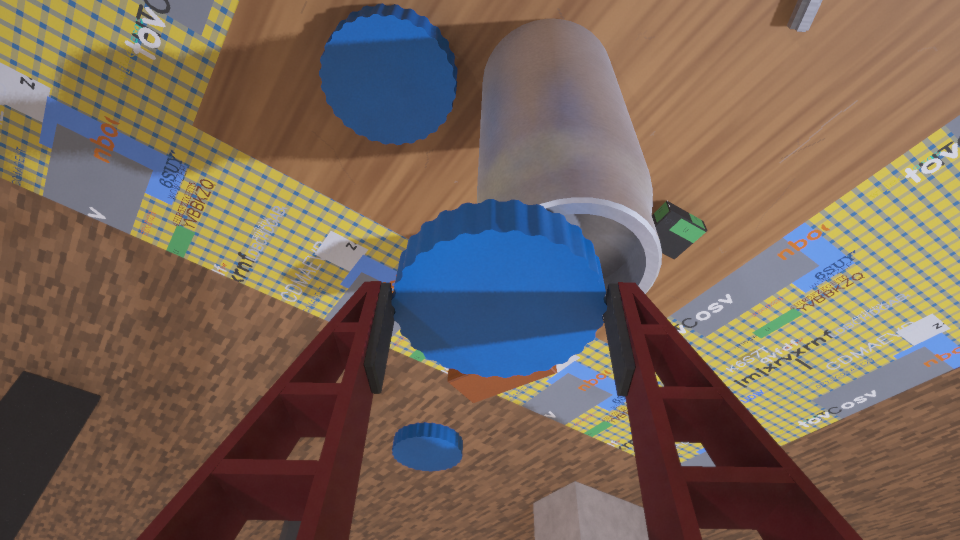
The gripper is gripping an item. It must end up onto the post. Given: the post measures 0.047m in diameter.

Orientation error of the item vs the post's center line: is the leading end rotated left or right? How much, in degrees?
0°
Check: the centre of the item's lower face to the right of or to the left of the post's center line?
left
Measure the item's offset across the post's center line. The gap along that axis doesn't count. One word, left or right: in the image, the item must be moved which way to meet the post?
right
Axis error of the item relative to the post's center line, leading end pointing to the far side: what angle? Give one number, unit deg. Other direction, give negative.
1
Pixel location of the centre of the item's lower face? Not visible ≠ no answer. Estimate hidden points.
(498, 281)
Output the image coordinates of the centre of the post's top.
(572, 270)
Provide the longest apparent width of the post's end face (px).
171
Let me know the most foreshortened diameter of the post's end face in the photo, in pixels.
121
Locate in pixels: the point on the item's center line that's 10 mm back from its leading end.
(498, 308)
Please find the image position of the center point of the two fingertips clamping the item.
(498, 297)
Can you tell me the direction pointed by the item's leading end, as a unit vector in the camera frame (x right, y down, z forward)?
[0.03, -0.68, 0.73]
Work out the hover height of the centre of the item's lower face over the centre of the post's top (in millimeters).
2.3
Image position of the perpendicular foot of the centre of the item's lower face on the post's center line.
(573, 277)
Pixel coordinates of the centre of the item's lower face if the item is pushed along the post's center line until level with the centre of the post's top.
(498, 275)
